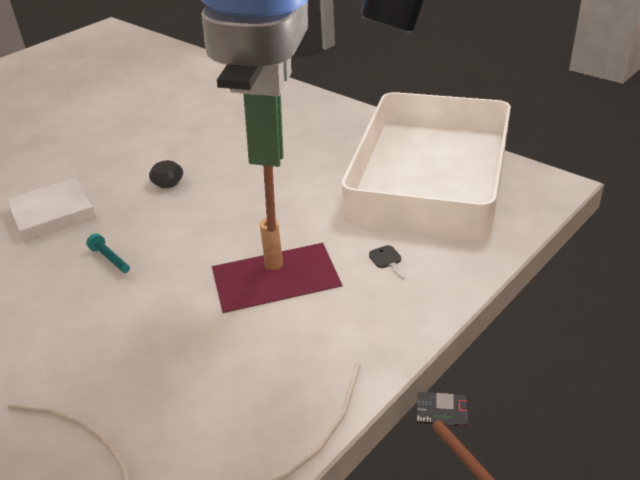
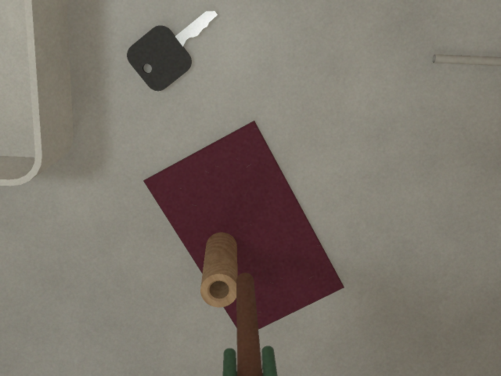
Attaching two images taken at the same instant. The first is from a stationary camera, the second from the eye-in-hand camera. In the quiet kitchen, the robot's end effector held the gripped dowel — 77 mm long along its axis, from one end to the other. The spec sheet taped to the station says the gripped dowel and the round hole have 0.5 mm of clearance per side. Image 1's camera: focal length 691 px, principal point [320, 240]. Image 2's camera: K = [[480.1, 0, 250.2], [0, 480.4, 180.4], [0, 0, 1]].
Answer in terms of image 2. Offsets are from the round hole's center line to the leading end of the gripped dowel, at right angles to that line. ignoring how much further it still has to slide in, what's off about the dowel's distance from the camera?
it's too close
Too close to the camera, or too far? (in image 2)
Too close.
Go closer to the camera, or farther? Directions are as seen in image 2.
Farther.
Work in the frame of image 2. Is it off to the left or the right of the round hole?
right
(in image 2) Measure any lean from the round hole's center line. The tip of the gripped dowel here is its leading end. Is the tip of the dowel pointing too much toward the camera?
No
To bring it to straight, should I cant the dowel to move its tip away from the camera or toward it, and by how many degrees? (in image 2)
Tip toward the camera, 3°
